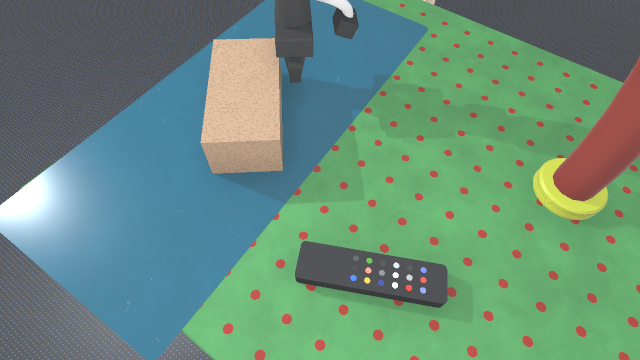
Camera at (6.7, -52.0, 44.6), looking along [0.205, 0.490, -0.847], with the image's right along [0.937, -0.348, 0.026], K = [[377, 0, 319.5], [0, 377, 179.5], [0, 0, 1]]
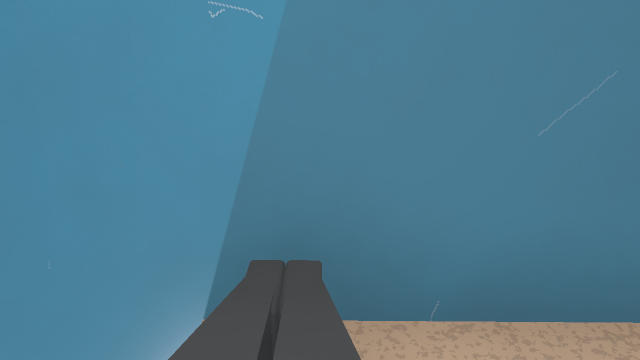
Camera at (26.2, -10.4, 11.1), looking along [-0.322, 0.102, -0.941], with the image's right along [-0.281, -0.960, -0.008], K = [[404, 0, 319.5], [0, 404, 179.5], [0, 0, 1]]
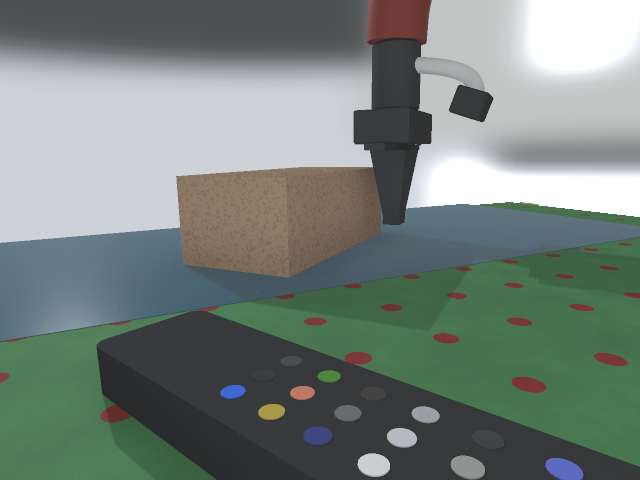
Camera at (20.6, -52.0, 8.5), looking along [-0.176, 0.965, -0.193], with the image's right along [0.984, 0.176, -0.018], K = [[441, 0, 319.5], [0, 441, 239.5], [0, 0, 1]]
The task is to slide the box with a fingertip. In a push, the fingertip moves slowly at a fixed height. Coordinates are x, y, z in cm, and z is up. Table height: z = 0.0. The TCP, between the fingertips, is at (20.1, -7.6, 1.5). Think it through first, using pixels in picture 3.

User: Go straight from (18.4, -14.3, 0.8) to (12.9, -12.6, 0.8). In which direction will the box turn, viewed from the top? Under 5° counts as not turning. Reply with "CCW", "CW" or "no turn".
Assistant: Center of mass: (296, 208)
Path: (372, 243) to (313, 238)
The line of the push goes through the center of mass.
That leaves almost no lever to turn it.
Answer: no turn
